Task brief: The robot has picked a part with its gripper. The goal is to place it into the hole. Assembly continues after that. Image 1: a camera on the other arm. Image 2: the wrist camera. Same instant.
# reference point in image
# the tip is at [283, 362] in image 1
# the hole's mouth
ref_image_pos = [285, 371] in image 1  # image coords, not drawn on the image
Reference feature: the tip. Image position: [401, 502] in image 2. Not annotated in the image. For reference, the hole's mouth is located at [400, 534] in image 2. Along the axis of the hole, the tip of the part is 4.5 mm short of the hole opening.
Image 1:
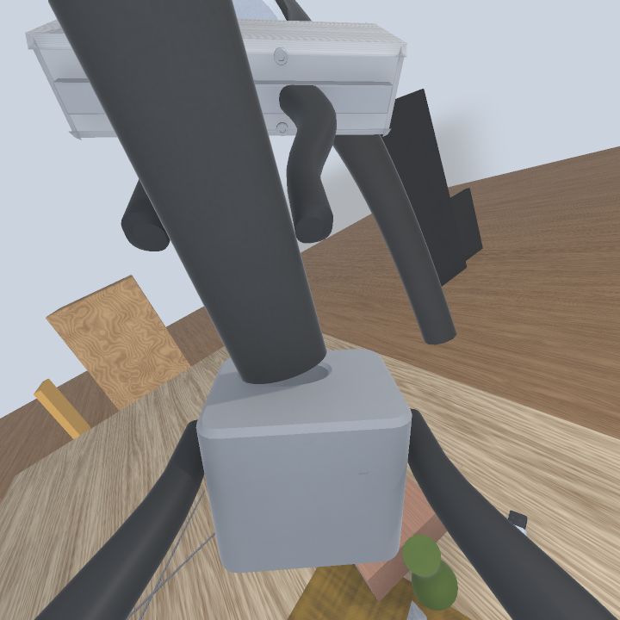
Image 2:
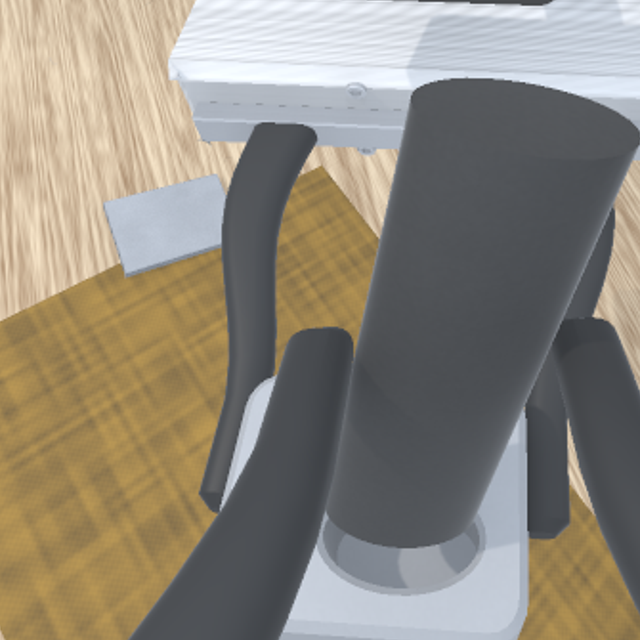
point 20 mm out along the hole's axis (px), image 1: [280, 302]
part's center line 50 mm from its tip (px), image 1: [205, 160]
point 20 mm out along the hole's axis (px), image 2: [389, 499]
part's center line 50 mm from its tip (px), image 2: [476, 274]
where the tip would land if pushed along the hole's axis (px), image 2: [403, 510]
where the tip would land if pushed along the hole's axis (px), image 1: [284, 377]

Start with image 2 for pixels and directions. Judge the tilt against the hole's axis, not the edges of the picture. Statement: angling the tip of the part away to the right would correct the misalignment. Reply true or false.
true

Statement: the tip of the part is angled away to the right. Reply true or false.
false

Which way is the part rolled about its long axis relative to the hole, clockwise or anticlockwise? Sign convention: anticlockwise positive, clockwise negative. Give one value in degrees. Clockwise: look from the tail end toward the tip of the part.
5

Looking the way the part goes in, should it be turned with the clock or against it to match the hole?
With it

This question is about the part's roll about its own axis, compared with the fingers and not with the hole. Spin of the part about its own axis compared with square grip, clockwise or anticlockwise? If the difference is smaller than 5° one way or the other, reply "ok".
ok

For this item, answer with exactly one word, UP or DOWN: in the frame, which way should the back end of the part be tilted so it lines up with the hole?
DOWN

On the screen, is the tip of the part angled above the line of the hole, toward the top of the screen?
No

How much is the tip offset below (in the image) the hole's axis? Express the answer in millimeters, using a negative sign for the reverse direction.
-3.2
